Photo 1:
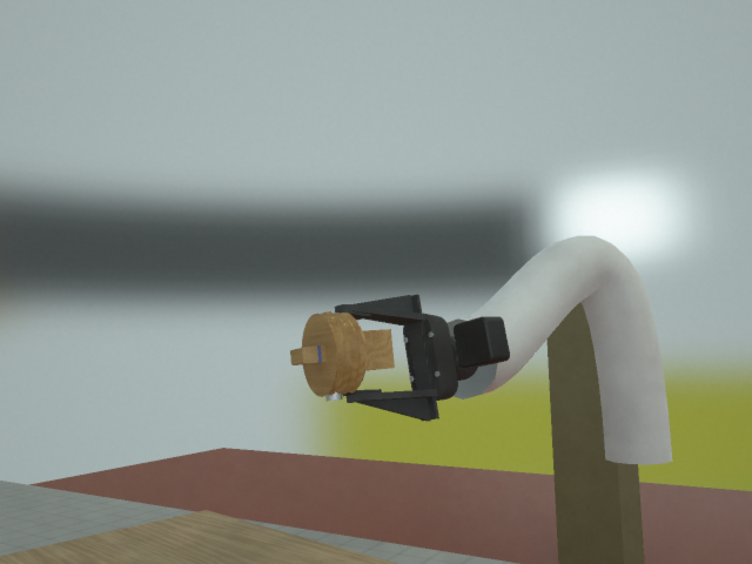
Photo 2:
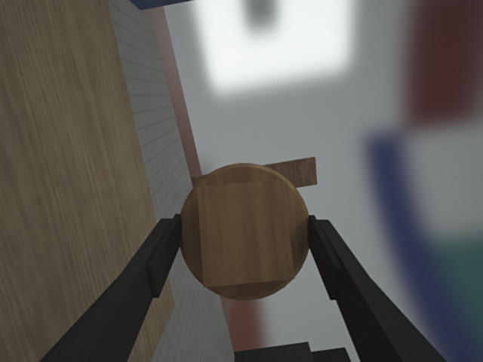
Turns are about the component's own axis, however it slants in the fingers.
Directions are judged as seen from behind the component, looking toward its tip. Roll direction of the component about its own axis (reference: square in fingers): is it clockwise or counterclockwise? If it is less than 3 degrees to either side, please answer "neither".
counterclockwise
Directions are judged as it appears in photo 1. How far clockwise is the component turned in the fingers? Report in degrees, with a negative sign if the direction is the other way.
+6
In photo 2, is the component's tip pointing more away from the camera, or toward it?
away
